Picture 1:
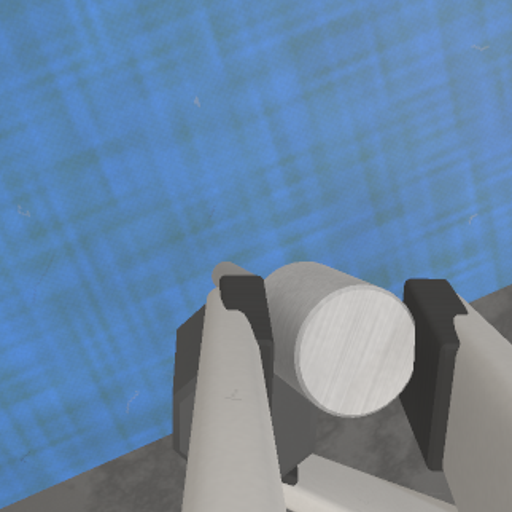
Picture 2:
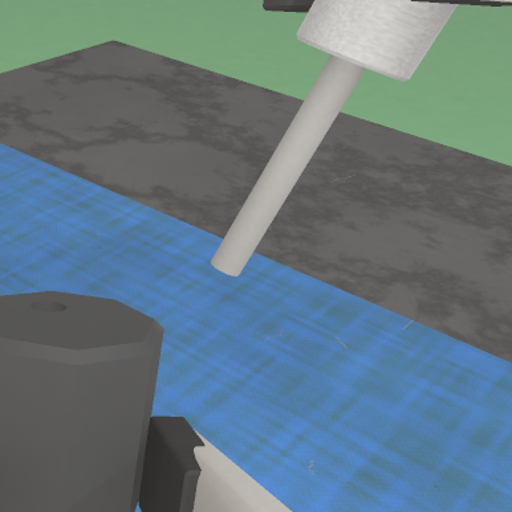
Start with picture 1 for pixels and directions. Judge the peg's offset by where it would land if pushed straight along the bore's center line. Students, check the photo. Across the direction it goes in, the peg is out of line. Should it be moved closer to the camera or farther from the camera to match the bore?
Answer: Farther
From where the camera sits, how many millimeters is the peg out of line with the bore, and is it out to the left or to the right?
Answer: 3 mm, to the right
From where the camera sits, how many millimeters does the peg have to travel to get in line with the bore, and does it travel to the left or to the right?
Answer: 3 mm, to the left
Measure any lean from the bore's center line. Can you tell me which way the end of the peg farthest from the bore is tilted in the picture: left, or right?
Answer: Right
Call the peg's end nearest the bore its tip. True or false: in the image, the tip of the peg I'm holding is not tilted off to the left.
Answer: False
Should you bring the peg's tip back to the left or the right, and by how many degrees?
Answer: The right, 17°
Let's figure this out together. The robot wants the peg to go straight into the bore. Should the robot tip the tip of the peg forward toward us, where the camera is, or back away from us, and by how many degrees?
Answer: Forward toward us, 11 degrees.
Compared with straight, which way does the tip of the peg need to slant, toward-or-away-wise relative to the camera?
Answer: Toward the camera
